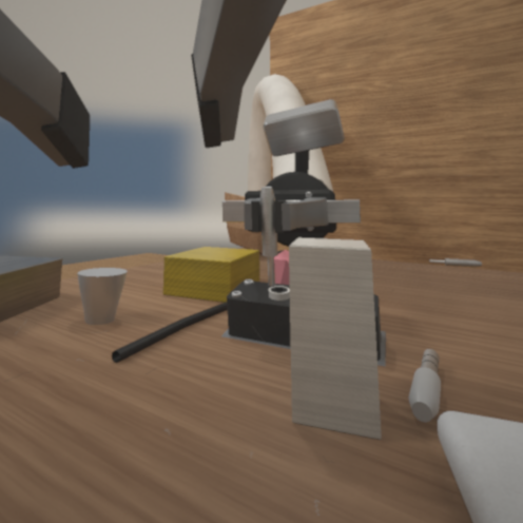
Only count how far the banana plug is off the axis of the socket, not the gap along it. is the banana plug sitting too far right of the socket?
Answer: no
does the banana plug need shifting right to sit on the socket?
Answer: yes
